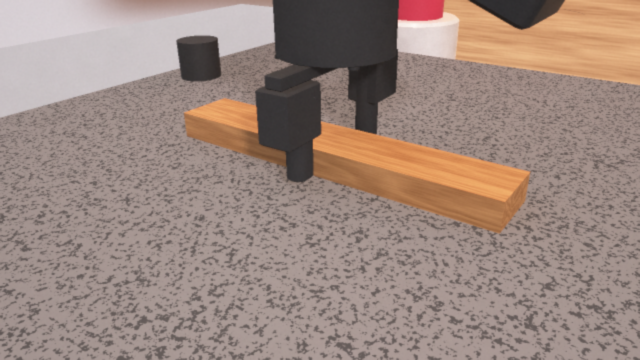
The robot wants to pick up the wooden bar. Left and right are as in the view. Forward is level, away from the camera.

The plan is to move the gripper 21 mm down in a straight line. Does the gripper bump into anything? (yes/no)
yes
